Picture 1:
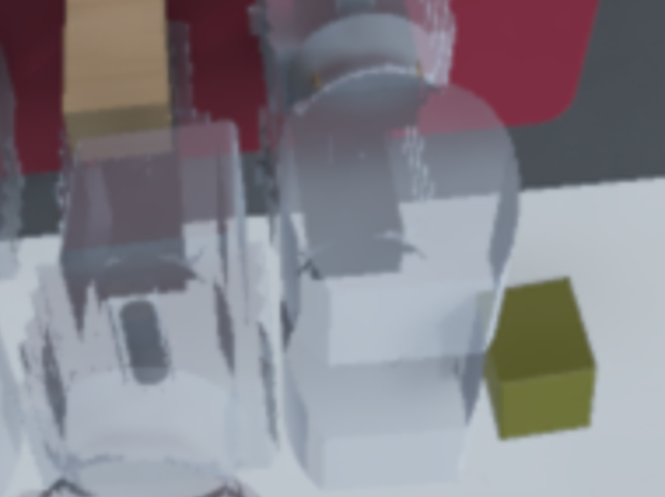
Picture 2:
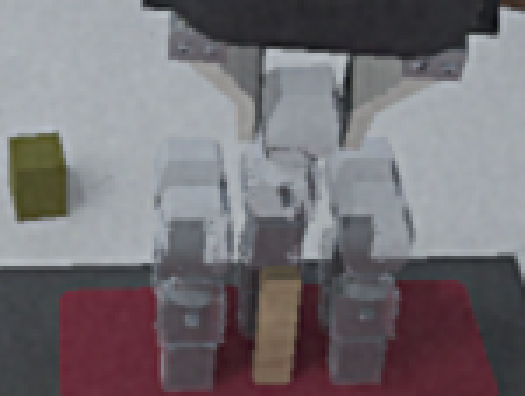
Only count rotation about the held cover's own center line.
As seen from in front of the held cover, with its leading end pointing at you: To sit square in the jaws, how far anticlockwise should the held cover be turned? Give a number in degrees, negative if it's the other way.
10

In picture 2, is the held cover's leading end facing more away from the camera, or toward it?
away
